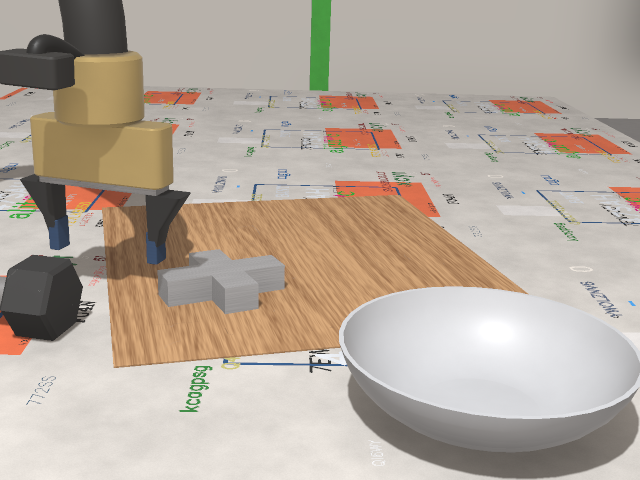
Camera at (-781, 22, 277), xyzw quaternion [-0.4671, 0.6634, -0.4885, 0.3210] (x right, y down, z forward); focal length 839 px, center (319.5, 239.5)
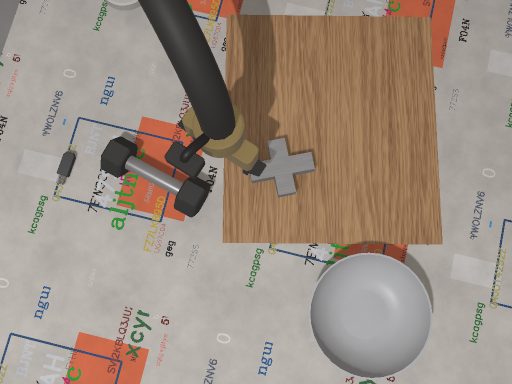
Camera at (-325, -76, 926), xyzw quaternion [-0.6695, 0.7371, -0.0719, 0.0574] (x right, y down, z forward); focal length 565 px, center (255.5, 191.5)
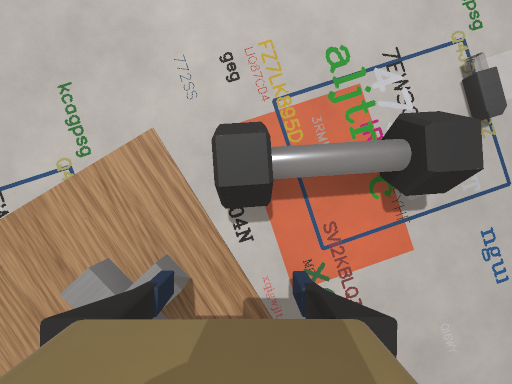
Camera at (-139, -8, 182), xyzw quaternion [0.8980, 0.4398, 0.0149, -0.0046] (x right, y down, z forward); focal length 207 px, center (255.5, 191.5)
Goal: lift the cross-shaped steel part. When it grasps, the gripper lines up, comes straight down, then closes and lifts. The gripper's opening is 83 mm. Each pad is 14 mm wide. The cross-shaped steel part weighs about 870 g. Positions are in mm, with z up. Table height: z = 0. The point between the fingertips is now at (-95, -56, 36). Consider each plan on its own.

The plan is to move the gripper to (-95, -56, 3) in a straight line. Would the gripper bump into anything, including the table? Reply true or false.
true

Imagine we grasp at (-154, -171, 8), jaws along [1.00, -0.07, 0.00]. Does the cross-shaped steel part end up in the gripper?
No.

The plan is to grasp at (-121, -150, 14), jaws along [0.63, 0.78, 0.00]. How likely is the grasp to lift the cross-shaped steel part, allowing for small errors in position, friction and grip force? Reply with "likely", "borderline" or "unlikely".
likely

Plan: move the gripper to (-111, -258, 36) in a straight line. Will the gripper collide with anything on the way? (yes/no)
no

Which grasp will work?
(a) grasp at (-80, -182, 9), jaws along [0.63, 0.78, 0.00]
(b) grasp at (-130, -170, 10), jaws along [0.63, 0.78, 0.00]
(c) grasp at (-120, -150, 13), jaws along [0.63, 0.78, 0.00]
(c)

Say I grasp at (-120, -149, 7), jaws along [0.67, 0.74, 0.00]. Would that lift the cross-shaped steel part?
Yes

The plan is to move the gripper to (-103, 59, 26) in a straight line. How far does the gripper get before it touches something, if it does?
About 67 mm

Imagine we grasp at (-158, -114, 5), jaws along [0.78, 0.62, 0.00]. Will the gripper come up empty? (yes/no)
yes

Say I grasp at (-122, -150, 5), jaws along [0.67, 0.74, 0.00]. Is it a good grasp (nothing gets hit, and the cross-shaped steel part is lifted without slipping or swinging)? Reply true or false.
true

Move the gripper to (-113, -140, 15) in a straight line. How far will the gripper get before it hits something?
About 57 mm
